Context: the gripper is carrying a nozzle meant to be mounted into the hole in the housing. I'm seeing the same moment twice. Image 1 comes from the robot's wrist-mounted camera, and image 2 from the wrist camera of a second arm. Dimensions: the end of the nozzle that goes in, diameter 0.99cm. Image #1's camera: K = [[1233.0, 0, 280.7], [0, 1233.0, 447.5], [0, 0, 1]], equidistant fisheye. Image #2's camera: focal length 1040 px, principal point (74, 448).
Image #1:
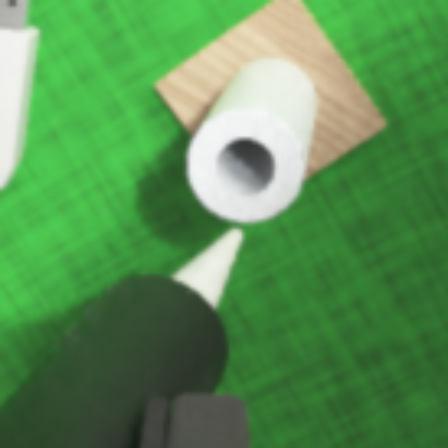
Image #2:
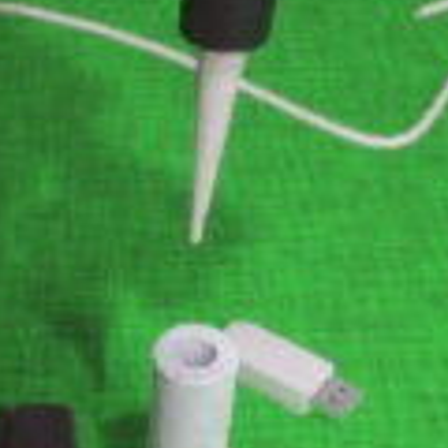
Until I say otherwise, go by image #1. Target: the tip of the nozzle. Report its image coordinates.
(235, 235)

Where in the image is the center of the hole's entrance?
(245, 166)

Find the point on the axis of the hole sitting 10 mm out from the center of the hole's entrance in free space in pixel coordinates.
(240, 180)

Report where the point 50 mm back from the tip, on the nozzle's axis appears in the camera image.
(144, 361)

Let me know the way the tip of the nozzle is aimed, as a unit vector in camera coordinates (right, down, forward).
[0.17, -0.44, 0.88]

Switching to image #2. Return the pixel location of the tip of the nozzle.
(194, 239)

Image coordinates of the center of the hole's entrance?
(195, 352)

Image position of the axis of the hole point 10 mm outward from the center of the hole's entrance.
(199, 321)

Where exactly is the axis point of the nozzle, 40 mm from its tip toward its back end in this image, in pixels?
(220, 57)

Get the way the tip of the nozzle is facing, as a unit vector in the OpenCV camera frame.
[-0.04, 0.72, 0.70]

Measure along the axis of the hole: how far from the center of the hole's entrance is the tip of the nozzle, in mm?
34.1 mm

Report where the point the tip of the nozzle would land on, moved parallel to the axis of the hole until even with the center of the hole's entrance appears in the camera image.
(184, 353)

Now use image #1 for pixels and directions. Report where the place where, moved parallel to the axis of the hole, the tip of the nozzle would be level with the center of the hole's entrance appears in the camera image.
(254, 179)

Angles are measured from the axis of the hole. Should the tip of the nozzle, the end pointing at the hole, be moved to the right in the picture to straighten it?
No

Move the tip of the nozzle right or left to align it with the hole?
left

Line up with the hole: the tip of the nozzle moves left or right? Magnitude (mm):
left, 1.6 mm

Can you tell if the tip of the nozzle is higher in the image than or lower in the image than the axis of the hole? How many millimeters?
lower, 2.3 mm

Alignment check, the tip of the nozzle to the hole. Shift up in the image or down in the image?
up

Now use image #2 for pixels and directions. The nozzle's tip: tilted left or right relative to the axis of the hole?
left
